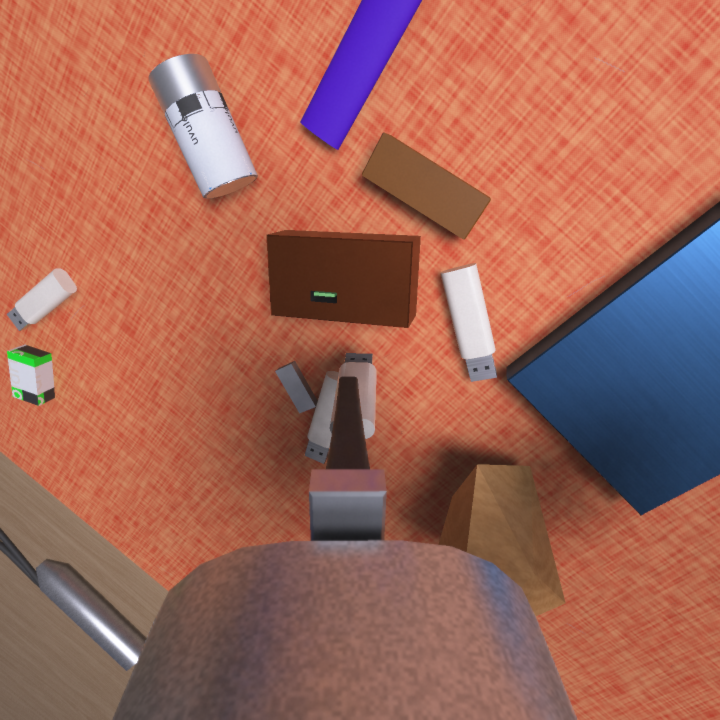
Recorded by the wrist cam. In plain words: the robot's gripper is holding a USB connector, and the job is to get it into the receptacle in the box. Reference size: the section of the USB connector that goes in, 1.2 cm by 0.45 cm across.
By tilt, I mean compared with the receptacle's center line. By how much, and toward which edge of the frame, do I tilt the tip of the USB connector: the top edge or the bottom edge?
7° toward the bottom edge
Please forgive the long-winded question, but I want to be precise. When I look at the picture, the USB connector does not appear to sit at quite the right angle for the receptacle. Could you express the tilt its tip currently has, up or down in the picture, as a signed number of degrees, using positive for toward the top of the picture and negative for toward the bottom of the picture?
+7°
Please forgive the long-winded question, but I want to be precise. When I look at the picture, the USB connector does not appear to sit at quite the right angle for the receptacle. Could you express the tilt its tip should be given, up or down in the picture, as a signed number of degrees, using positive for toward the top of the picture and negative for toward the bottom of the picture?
-7°
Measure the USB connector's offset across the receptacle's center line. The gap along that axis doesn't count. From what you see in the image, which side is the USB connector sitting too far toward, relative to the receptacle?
The right
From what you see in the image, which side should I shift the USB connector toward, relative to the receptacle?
The left
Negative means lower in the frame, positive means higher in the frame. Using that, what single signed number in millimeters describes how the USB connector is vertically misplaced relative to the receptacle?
-25.7 mm
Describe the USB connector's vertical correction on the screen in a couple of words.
Move it up
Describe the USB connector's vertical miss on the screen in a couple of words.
Too far down
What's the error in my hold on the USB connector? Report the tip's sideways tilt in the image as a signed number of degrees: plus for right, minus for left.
-13°
